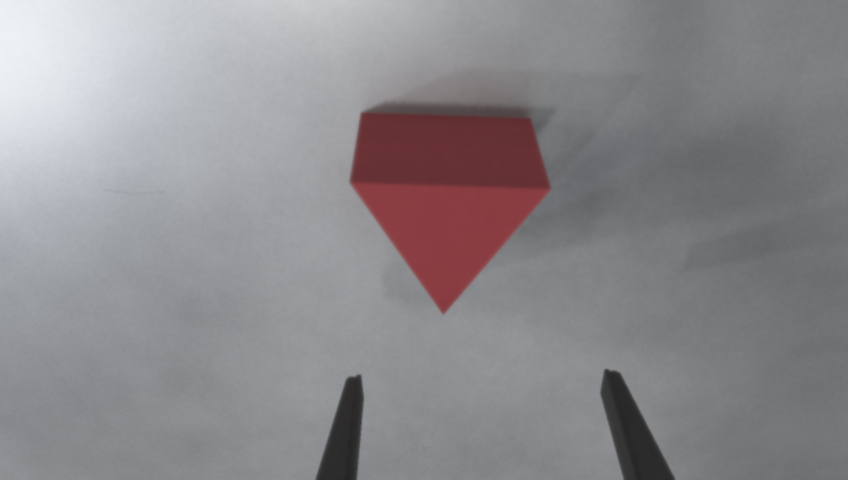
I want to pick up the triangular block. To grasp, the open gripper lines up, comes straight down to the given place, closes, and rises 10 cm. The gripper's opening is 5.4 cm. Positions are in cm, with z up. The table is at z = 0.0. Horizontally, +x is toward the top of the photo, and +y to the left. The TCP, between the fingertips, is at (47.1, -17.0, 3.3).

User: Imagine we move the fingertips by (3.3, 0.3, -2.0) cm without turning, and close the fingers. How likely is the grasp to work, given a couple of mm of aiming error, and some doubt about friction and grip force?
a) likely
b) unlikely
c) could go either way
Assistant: c

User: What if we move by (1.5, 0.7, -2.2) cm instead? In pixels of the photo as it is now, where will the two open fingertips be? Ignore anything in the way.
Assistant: (335, 270) and (561, 265)

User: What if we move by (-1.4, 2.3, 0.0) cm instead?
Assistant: (270, 426) and (497, 421)

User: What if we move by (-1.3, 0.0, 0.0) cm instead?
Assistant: (365, 423) and (593, 418)

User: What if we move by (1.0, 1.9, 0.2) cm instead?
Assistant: (271, 362) and (523, 356)

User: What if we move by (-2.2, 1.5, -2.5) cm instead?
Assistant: (320, 373) and (517, 368)
